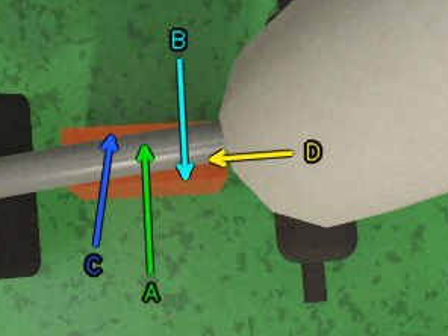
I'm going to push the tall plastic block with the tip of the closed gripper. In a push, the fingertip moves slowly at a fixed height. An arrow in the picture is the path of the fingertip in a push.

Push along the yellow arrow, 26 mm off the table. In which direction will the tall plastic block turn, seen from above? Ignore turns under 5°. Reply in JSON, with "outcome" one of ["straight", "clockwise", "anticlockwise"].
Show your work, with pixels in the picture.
The push goes from (290, 153) to (211, 159).
In the picture, it goes mostly left.
The center of mass is at (147, 163). Projected to the push's height, it's at (148, 168).
The push's line passes through the center of mass.
Pushing left, through the center of mass, slides it with almost no turn.
Answer: {"outcome": "straight"}
